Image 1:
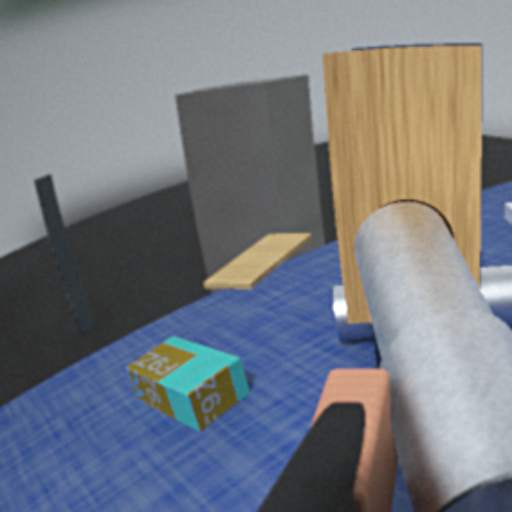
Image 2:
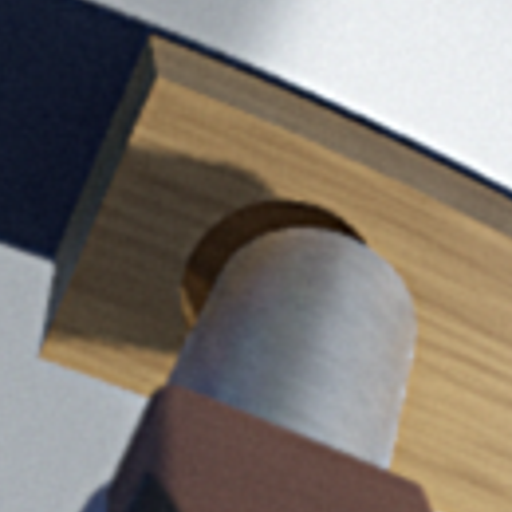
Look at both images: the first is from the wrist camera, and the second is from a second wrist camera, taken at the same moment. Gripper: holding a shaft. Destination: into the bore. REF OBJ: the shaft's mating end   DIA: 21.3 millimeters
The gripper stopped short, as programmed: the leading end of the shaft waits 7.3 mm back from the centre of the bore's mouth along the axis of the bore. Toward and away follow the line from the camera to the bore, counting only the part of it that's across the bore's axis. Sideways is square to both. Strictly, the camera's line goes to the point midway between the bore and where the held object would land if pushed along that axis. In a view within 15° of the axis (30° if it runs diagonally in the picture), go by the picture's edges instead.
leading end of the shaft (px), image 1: [401, 243]
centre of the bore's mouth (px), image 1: [408, 242]
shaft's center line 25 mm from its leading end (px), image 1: [427, 309]
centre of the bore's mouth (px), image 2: [281, 295]
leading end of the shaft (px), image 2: [313, 321]
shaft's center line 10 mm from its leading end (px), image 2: [295, 371]
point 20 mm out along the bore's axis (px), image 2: [306, 365]
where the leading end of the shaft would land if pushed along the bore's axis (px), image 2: [304, 298]
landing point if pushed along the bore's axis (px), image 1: [404, 233]
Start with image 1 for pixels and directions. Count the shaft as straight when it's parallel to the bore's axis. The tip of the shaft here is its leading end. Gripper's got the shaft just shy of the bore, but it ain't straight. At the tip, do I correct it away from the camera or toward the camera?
Away
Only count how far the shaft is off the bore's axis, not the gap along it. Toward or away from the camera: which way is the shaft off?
Toward the camera
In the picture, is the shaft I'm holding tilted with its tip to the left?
Yes
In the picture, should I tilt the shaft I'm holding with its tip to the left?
No
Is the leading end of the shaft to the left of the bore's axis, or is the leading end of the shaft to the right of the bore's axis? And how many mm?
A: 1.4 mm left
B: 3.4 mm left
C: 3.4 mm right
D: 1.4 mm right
A
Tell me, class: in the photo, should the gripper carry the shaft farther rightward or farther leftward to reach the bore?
It should carry it farther rightward.
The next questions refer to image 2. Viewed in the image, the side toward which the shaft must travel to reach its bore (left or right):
Left
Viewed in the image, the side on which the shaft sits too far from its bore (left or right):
Right
